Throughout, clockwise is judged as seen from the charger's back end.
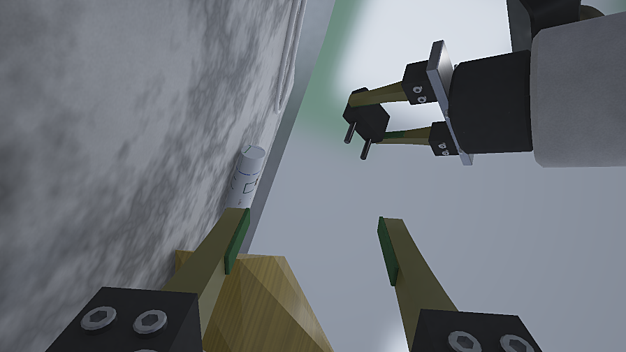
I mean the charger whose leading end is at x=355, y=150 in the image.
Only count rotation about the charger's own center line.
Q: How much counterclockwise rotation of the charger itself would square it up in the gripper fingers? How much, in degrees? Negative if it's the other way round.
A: 10
